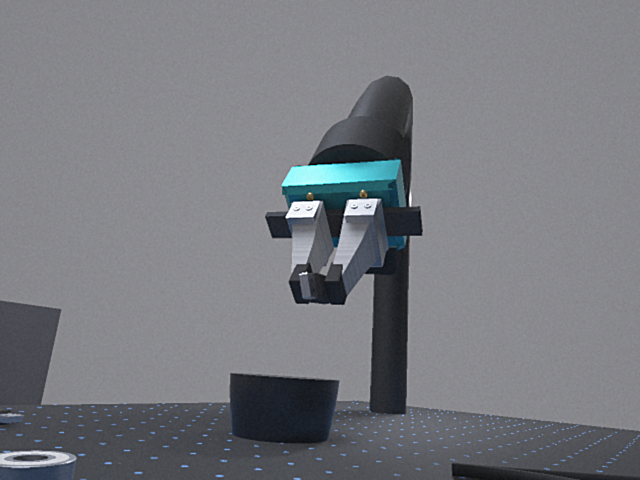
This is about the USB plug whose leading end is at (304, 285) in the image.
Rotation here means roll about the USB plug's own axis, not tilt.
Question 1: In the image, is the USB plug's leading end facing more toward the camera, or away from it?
Toward
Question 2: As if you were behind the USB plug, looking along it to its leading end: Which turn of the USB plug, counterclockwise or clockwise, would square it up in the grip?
Counterclockwise
